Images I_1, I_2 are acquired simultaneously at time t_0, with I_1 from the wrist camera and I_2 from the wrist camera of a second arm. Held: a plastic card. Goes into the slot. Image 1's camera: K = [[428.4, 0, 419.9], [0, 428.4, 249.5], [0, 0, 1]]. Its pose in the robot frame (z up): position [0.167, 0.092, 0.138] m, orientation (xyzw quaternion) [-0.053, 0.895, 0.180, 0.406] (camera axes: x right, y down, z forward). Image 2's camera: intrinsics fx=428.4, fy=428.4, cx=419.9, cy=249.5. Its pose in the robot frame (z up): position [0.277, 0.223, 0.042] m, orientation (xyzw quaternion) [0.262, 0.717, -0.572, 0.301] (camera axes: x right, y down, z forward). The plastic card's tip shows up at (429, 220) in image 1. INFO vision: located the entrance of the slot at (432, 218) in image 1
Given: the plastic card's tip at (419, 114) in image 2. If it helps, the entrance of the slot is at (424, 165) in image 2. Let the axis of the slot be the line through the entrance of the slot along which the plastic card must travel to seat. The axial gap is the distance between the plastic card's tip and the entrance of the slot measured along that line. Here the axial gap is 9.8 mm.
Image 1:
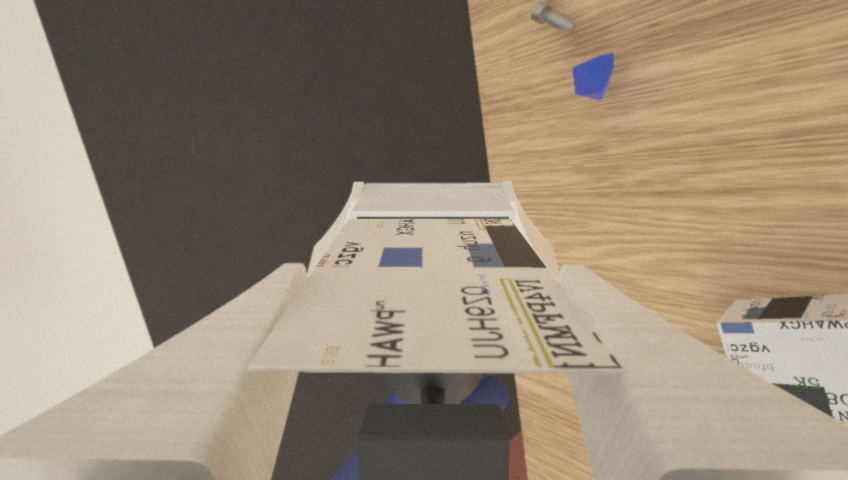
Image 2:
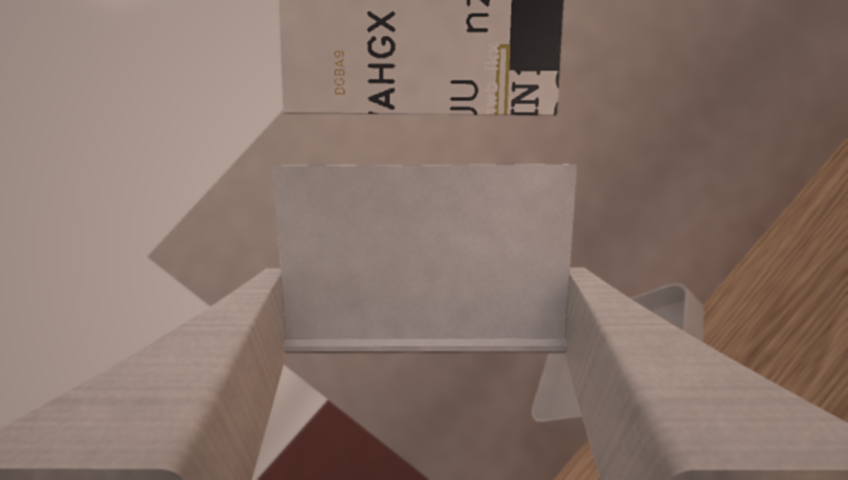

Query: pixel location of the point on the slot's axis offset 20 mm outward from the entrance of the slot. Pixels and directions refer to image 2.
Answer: (424, 56)

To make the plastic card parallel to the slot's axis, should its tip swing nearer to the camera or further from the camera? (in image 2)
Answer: further

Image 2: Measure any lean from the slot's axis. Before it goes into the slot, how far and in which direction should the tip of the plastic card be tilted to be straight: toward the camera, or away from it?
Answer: 3° away from the camera

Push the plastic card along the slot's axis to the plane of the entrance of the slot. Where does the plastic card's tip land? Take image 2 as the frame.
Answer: (419, 165)

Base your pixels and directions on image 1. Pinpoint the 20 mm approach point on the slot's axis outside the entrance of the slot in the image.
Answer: (432, 237)

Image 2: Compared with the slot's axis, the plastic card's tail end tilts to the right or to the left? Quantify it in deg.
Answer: right, 1°

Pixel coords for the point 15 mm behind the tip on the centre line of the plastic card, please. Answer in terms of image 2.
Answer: (420, 33)

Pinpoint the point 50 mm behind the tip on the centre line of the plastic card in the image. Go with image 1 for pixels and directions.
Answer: (431, 276)

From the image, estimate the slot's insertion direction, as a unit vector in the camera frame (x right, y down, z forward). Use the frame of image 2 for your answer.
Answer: [0.01, 0.98, 0.21]

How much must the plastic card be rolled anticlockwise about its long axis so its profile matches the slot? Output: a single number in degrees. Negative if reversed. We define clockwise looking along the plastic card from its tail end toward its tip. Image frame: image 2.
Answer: 1

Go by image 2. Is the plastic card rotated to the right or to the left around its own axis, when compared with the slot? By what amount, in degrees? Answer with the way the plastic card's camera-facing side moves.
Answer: left, 1°

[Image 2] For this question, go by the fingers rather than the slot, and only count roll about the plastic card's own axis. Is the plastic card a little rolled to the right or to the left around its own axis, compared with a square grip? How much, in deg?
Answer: 0°

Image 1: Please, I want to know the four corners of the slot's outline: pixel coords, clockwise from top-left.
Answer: (359, 216), (506, 216), (505, 219), (359, 220)

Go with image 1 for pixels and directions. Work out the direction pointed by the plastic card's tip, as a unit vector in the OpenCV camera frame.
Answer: [0.01, -0.32, 0.95]

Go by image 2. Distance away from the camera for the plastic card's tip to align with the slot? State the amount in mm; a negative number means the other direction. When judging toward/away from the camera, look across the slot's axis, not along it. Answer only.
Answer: -2.3

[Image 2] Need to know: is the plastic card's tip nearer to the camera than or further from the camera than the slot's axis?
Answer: further

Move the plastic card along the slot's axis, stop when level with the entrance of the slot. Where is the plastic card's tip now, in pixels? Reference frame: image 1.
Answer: (429, 211)
